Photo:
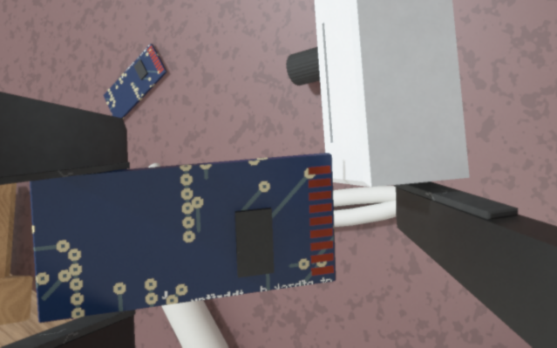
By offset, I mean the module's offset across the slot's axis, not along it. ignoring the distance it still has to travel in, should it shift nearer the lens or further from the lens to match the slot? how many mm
further from the lens, 6.5 mm
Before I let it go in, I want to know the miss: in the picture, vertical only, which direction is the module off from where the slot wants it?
Down
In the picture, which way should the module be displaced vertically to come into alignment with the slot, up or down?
Up
